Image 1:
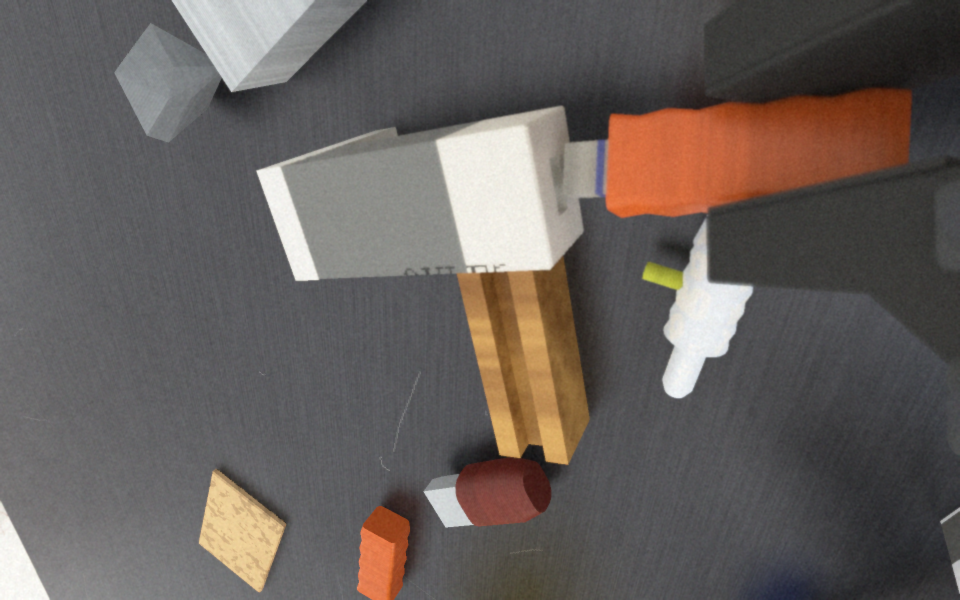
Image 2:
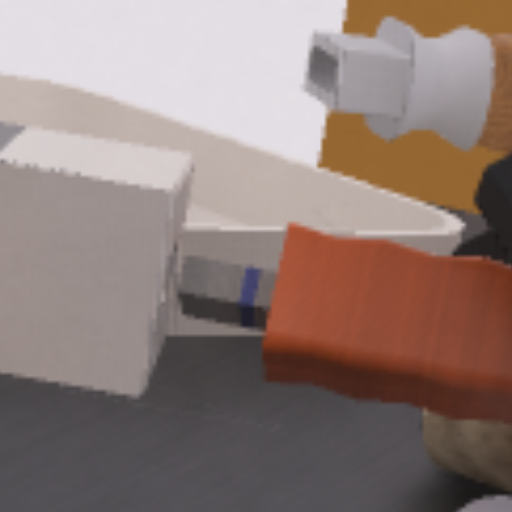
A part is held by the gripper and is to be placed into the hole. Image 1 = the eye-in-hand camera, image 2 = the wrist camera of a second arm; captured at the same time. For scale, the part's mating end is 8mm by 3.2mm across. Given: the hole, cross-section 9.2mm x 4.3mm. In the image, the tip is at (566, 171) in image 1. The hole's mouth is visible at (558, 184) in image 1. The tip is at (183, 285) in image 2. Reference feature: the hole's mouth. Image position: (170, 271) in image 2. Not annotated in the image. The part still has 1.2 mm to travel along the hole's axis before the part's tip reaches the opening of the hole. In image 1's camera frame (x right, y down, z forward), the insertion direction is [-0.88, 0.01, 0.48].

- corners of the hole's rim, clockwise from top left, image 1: (549, 159), (558, 153), (567, 208), (559, 216)
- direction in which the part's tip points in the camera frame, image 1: [-0.89, -0.04, 0.45]
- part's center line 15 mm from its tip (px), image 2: (360, 319)
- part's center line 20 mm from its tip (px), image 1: (700, 163)
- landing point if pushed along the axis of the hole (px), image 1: (559, 171)

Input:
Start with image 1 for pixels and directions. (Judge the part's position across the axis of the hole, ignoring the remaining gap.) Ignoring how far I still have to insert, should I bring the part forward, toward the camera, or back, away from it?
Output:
I should bring it forward.

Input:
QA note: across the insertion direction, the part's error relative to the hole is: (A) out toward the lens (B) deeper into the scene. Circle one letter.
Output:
B
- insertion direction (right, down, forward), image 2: [-0.97, -0.17, 0.15]
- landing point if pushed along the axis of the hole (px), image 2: (169, 283)

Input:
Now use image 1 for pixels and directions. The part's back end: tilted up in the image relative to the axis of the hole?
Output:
no

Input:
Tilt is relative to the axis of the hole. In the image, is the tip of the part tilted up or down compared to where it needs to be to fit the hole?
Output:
up
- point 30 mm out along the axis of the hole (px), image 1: (769, 160)

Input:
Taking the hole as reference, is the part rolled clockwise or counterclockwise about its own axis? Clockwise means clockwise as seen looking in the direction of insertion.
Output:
clockwise

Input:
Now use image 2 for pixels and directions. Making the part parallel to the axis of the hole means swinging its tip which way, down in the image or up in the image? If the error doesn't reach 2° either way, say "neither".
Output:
neither

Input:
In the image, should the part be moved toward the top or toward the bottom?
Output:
Top
